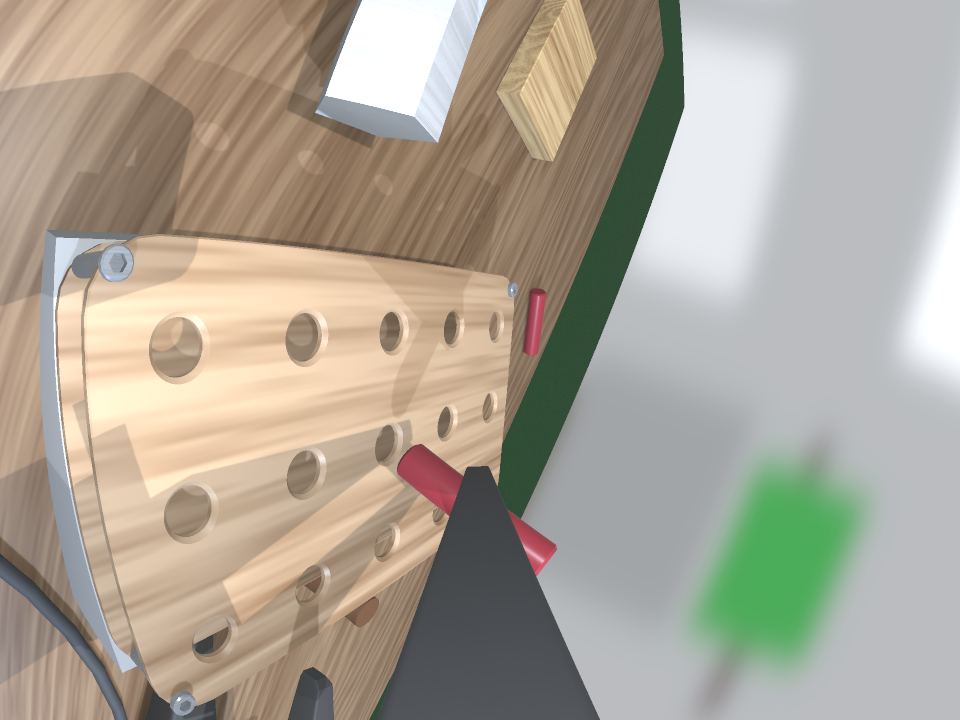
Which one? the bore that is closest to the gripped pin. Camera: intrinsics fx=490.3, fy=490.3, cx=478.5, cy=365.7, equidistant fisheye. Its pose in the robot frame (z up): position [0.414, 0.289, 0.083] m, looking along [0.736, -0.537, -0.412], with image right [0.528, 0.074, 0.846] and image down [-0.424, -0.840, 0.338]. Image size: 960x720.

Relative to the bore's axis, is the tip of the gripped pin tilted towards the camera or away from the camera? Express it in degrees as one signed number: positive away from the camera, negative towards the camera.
-11
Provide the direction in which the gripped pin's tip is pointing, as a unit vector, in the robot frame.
[0.06, 0.21, -0.98]
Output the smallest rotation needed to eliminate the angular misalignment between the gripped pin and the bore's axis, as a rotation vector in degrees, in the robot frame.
[-23, 8, 0]
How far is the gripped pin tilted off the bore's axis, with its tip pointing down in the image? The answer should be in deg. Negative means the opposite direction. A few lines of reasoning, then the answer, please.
Tip at (408,457)
30 mm back along its center line: (491,522)
If it were straight, that would be at (503,483)
The difference has a component of 42.0 px down in the image
At about 3.75 px/mm, that's 42.0 / 3.75 = 11.2 mm
Its tail end leans asin(11.2 / 30) = 22° that way, so its tip points up in the image
=> -22
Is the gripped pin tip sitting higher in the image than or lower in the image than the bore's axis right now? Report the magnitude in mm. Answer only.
Lower, 2.3 mm
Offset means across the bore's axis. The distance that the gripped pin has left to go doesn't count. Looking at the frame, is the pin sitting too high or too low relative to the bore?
Too low
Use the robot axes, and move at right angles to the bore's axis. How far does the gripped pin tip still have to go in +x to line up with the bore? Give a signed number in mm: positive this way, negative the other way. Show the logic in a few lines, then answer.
Move down in the image ≈ -2.3 mm, along [-0.69, -0.70, 0.19]
Move away from the camera ≈ 3.2 mm, along [0.72, -0.69, 0.08]
x: -2.3 × -0.69 + 3.2 × 0.72 = 3.9 mm
=> +3.9
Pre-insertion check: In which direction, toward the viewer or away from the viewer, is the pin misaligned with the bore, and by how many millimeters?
Toward the viewer, 3.2 mm
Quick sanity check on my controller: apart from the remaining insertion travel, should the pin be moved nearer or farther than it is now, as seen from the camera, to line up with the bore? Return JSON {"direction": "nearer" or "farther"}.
{"direction": "farther"}
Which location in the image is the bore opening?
(389,444)
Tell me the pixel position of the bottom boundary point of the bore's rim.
(384,462)
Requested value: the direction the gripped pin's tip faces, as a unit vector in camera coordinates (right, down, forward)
[-0.78, -0.53, 0.34]
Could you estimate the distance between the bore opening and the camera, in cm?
14.9 cm
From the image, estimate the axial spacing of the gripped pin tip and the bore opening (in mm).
9.9 mm
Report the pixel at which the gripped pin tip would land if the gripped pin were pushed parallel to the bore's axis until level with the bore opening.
(381,450)
